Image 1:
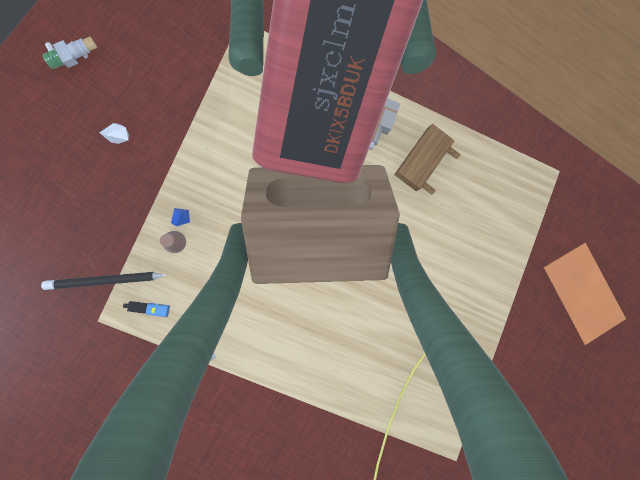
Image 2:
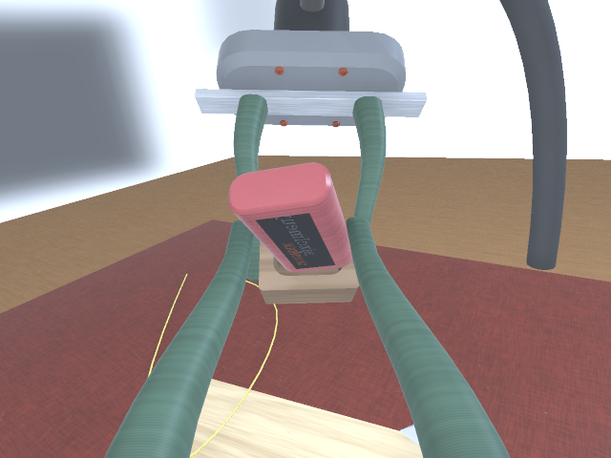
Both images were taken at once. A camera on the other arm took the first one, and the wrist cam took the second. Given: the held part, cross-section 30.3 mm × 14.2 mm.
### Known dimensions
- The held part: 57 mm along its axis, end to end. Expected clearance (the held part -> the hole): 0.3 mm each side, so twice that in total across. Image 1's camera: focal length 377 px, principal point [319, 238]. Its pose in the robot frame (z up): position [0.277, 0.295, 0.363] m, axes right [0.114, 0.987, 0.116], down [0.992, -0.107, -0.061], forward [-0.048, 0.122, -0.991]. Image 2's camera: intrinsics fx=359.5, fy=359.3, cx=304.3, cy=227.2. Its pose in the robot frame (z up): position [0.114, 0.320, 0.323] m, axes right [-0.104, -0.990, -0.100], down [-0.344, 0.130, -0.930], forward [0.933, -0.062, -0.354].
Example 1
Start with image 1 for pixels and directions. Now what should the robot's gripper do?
Swing the held part's tail end 13 degrees to the left, pivoting on its leading end. Move the held part 0.0037 m to the right and 0.0010 m nearer to the camera. Then slide it straight in.
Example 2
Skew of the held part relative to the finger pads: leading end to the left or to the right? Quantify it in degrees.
13 degrees left
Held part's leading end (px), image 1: [305, 165]
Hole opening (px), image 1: [319, 190]
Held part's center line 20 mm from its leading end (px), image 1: [323, 96]
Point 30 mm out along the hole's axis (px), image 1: [319, 88]
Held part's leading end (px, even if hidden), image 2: [317, 254]
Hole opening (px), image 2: [308, 259]
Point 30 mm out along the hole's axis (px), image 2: [309, 231]
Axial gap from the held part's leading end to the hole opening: 0.0080 m
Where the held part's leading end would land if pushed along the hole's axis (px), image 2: [316, 261]
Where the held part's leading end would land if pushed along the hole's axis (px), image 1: [306, 188]
